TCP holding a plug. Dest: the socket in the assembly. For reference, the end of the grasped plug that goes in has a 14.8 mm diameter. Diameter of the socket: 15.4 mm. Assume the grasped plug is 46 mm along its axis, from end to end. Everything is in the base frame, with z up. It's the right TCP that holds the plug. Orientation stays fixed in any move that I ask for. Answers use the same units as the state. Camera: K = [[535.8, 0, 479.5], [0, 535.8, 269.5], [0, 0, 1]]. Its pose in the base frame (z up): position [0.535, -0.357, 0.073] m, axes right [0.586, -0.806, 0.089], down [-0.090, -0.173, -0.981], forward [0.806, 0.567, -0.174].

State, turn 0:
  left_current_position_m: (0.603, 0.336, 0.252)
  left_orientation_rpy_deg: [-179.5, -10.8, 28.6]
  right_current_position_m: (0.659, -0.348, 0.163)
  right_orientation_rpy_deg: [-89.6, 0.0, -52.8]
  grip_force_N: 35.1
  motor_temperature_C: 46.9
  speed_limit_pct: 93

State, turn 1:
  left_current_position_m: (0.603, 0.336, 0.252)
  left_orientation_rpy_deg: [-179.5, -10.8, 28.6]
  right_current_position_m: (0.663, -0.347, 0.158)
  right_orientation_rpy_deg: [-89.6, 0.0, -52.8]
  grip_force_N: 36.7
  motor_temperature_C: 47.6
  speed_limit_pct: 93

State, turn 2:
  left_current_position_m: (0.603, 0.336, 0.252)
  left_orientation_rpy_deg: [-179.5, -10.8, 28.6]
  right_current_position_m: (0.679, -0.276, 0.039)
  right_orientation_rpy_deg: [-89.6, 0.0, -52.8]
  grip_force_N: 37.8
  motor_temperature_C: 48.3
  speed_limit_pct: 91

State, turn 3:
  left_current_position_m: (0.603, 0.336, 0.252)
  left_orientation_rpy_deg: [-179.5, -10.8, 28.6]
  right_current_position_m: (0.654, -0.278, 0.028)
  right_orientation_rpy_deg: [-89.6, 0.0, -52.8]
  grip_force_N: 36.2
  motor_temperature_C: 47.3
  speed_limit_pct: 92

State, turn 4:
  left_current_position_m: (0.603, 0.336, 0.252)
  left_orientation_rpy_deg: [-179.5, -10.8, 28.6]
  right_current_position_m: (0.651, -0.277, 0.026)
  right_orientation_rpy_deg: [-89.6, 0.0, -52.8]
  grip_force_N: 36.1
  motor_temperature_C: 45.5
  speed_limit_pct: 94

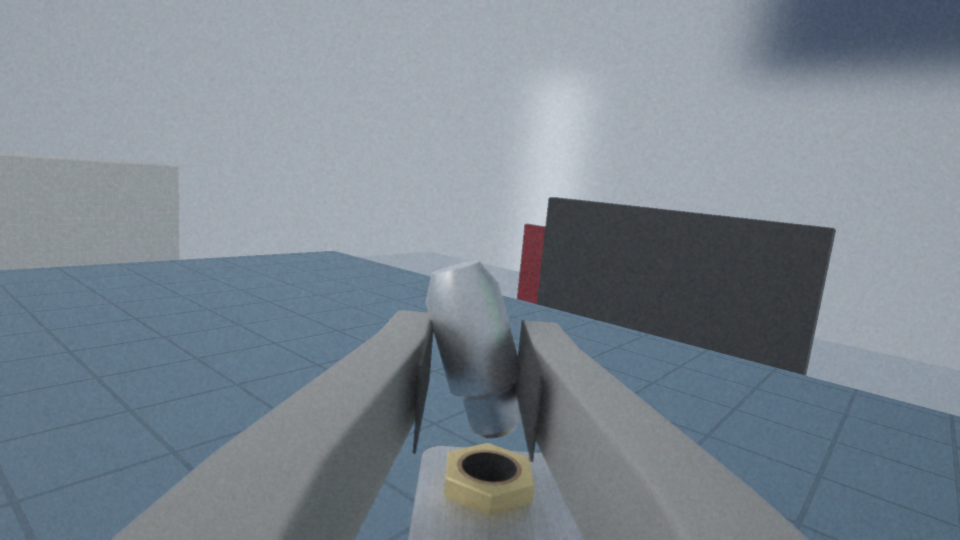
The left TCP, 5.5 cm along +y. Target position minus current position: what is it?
(0.000, 0.055, 0.000)
